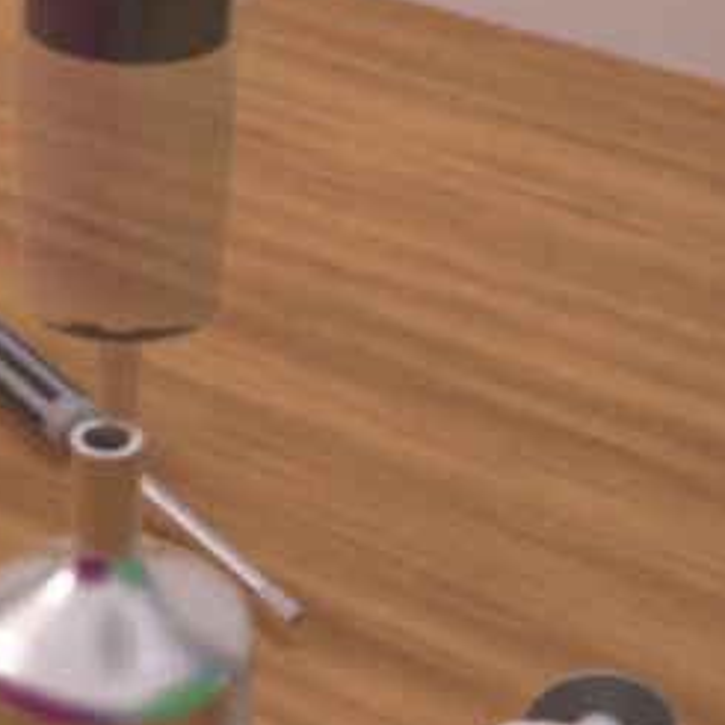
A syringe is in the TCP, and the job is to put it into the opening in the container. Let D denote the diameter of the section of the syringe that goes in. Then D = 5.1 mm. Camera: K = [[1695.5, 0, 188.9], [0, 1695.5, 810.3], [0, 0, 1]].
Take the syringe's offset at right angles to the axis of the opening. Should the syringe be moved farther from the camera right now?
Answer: Yes
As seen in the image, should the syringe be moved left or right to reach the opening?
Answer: Left
